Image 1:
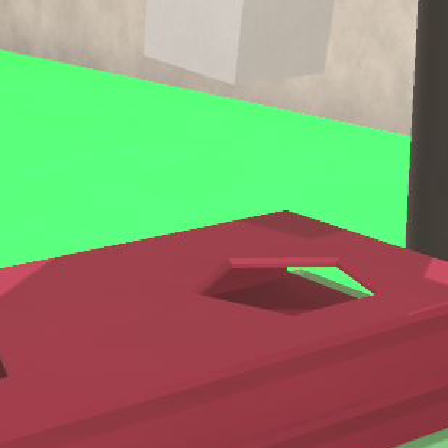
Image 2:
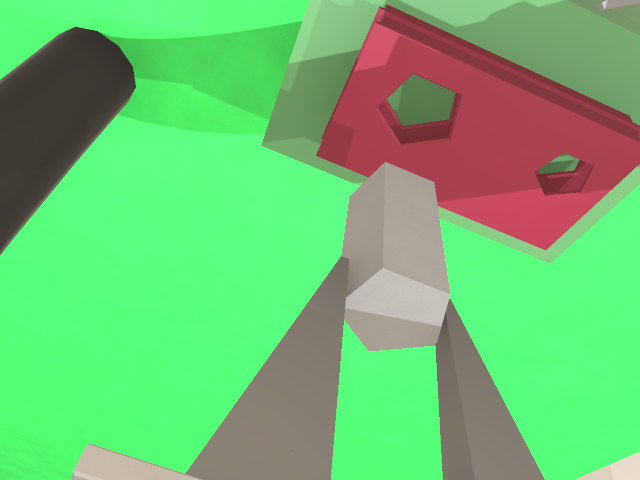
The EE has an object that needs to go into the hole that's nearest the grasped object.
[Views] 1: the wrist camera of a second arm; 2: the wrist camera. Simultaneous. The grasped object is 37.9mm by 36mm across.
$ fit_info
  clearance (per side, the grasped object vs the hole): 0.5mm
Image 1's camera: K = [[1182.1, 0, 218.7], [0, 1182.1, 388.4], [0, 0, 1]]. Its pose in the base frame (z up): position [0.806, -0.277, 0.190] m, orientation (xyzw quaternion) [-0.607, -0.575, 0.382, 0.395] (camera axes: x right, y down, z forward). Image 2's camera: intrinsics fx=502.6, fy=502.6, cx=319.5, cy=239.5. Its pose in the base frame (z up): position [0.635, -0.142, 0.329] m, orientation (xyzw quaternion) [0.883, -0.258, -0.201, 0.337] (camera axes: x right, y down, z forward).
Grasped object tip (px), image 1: (233, 55)
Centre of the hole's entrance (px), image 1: (287, 281)
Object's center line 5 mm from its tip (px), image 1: (236, 32)
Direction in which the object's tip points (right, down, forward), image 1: [-0.10, 0.84, 0.53]
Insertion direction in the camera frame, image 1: [0.01, 0.92, 0.40]
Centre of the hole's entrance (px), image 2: (419, 113)
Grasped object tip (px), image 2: (393, 201)
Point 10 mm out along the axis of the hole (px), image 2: (418, 125)
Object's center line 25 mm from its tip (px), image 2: (393, 232)
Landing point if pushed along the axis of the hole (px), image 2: (400, 144)
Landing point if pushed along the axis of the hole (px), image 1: (234, 259)

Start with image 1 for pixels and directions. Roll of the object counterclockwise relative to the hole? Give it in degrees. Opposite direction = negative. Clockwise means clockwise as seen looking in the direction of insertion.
0

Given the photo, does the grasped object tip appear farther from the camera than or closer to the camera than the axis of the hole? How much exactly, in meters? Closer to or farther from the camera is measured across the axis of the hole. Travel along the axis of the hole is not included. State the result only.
0.0158 m farther

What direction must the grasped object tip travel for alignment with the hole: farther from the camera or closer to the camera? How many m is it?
0.0158 m closer

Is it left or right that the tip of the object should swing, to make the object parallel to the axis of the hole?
Right

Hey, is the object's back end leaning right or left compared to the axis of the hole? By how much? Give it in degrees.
6 degrees right

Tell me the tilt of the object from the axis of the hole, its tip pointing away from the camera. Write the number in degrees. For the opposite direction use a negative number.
8

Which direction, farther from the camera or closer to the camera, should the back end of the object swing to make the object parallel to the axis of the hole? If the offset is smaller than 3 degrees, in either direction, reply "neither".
Farther

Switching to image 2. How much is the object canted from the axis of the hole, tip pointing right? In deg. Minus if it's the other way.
-4
